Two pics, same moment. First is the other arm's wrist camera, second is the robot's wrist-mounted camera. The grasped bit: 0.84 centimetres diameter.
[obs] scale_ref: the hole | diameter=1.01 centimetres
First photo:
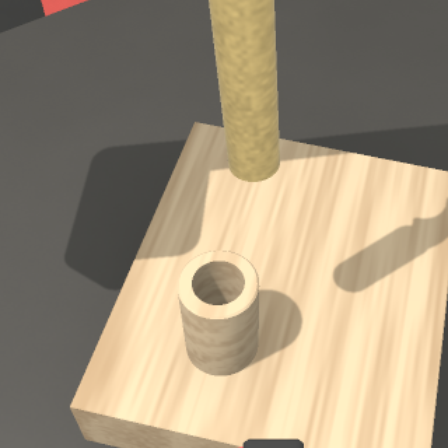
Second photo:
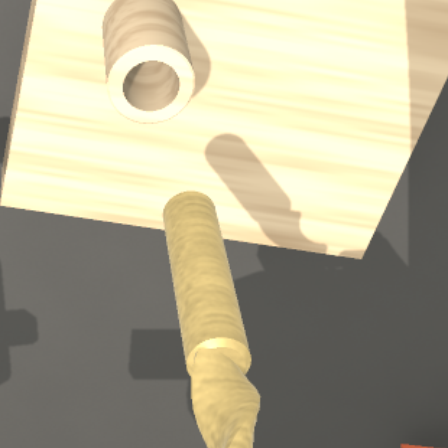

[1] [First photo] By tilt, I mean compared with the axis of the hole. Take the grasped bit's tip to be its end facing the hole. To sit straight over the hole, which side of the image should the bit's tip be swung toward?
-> Left
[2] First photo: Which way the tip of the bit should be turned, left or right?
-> It should be turned to the left.
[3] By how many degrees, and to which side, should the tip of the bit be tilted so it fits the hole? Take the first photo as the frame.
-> 3.2° to the left
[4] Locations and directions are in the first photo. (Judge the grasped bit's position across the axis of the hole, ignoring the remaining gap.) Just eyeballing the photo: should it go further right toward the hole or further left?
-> It should go further left.
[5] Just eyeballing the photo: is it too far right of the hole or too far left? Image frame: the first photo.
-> It's too far right.
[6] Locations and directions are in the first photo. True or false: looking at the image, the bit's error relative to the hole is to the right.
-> True
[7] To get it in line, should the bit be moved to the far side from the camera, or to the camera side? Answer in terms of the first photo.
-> To the camera side, 3.5 mm.
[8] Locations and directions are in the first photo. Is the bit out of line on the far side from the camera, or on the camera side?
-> On the far side from the camera, 3.5 mm.
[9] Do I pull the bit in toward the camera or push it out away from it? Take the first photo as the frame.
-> Pull it in toward the camera, 3.5 mm.
